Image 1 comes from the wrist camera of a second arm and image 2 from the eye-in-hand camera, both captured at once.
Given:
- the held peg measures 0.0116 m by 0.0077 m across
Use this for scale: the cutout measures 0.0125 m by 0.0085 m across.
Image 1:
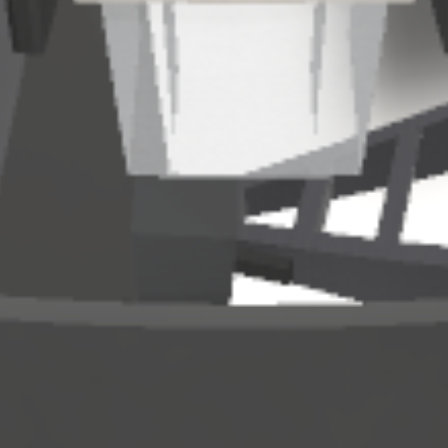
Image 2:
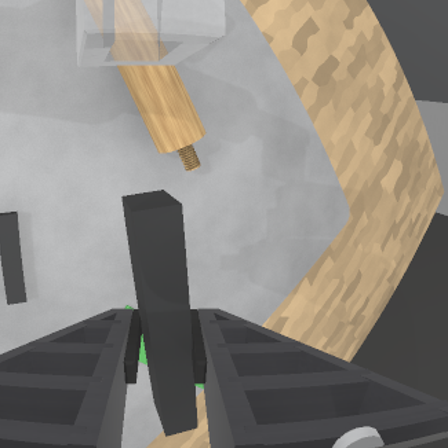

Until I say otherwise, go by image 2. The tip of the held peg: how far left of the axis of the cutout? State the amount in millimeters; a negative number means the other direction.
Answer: -0.6
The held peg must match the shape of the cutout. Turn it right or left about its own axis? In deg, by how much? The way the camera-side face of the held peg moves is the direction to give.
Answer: right, 1 deg
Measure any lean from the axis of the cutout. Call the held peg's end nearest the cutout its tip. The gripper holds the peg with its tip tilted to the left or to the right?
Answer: The tip is tilted to the left.
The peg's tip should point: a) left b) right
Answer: b
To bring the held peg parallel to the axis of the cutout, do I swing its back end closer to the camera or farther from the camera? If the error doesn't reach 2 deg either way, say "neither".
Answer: closer
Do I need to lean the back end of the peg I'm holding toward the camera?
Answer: Yes.
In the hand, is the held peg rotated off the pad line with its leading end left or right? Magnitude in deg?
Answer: left, 6 deg
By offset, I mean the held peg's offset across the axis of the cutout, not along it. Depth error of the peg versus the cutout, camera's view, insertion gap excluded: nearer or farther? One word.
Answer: farther
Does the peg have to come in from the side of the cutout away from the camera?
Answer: Yes
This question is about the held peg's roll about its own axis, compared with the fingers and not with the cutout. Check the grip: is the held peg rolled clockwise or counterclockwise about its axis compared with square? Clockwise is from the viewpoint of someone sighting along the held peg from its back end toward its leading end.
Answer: clockwise
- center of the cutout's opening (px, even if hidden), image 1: [244, 104]
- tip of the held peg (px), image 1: [185, 204]
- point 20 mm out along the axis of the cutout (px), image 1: [244, 208]
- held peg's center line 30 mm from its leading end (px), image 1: [186, 295]
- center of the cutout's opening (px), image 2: [139, 51]
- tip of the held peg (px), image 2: [149, 199]
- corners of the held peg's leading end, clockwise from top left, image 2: [121, 196], [163, 189], [182, 203], [132, 212]
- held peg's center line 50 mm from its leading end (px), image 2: [174, 411]
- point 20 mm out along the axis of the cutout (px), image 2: [145, 188]
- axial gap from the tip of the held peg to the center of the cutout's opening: 22.9 mm
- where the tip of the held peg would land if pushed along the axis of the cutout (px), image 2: [144, 61]
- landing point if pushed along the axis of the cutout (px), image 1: [175, 86]
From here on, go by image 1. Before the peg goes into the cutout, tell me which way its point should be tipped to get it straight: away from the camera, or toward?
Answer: Away
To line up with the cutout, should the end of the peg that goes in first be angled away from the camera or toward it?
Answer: away
